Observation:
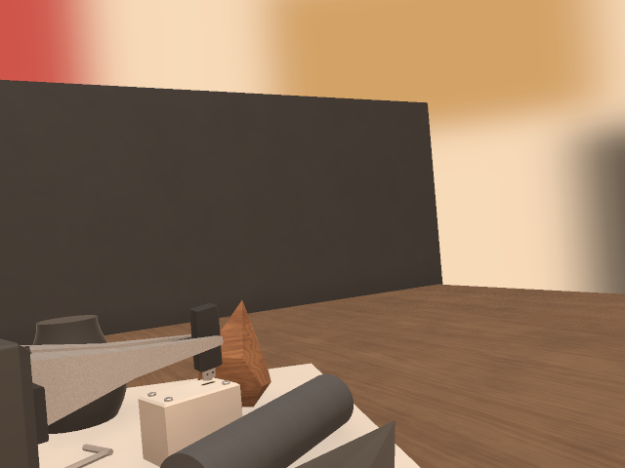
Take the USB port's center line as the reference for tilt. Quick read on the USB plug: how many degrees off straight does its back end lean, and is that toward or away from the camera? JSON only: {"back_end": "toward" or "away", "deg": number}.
{"back_end": "toward", "deg": 11}
